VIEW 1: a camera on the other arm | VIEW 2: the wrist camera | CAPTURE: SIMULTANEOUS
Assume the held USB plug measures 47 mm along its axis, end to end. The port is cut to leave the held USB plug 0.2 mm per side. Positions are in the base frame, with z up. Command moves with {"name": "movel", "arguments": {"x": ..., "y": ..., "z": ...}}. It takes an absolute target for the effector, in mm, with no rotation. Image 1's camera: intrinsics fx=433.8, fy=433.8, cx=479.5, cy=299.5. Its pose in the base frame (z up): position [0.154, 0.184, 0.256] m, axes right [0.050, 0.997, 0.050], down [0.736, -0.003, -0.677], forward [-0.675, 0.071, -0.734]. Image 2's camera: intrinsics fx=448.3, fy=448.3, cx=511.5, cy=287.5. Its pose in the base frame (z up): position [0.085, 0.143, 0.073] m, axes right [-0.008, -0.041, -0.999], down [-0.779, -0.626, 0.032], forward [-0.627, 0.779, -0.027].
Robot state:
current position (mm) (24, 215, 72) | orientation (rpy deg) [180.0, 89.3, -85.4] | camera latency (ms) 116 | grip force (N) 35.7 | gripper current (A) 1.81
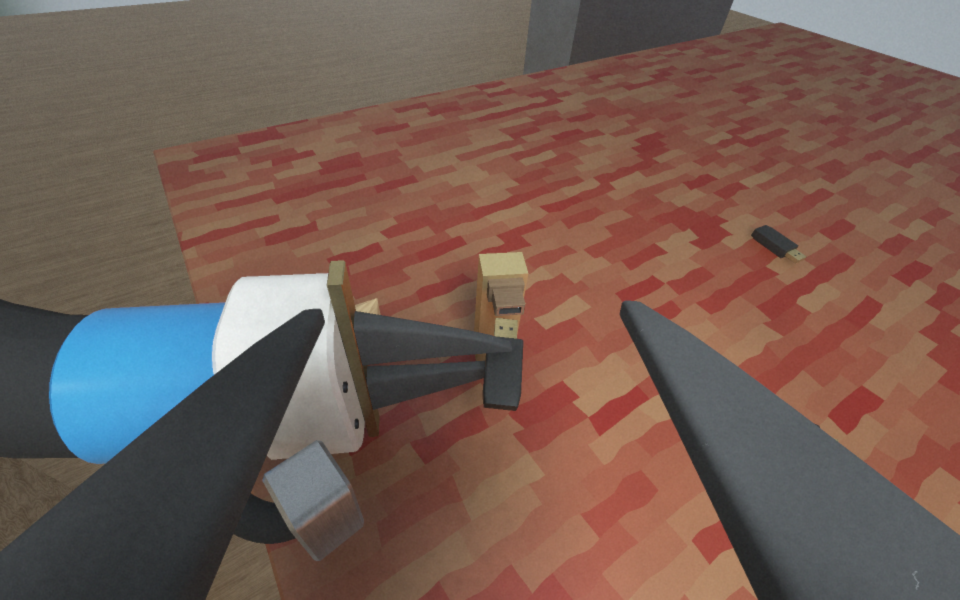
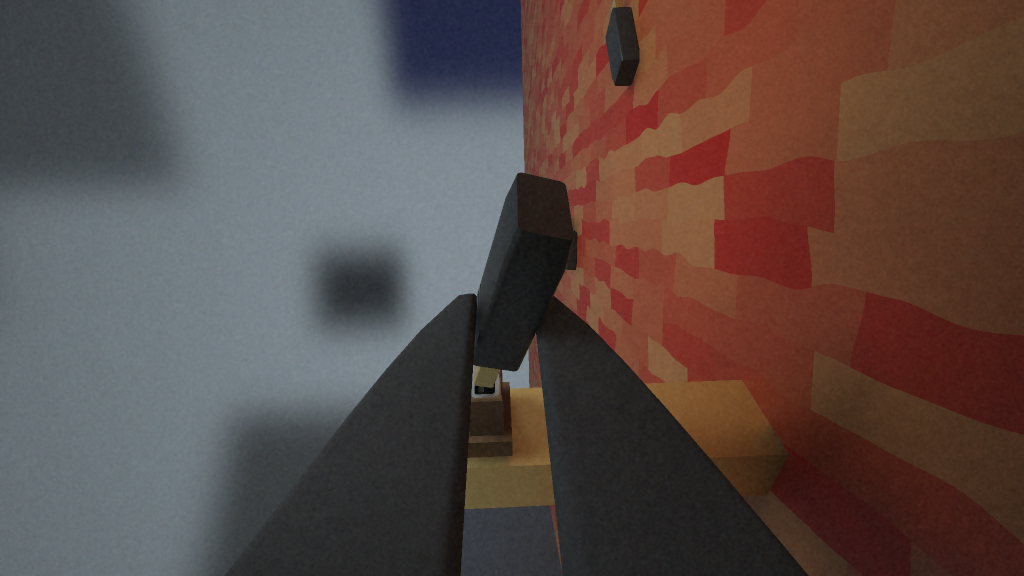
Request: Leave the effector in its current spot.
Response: {"name": "movel", "arguments": {"x": 24, "y": 215, "z": 72}}
